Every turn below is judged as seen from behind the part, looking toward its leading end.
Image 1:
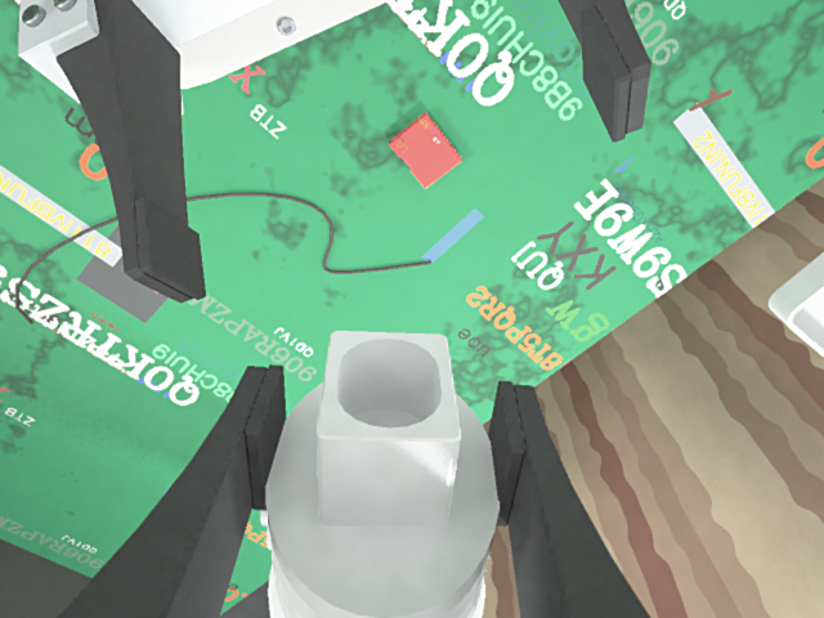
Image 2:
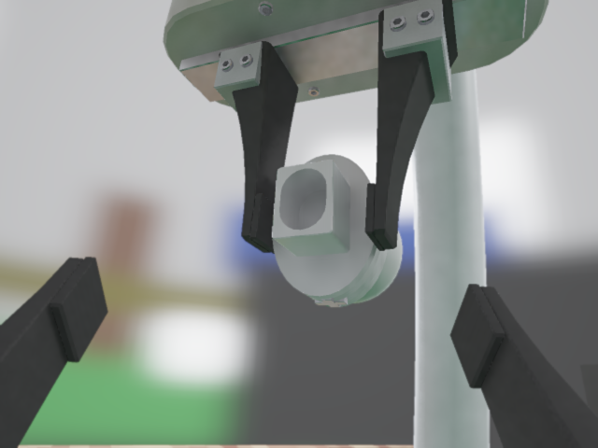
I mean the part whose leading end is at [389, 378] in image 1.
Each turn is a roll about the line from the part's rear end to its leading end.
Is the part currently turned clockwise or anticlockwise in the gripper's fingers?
clockwise
